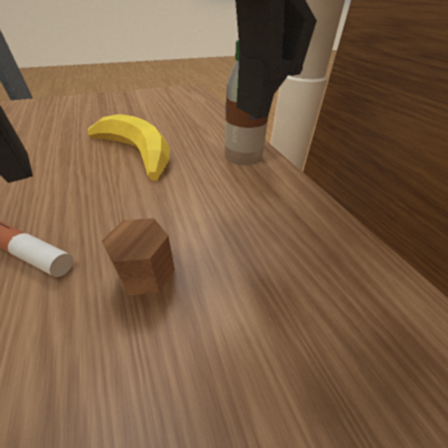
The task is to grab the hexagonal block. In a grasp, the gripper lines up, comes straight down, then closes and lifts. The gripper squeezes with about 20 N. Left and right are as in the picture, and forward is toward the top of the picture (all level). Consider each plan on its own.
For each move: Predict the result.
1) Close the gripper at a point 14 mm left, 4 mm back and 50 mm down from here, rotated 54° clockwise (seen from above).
The fingers miss it, and close on air.
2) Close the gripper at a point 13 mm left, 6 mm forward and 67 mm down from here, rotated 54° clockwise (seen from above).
It slips out as the fingers close.
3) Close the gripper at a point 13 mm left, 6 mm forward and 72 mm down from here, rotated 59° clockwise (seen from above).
A finger catches its edge, and pushes it aside.
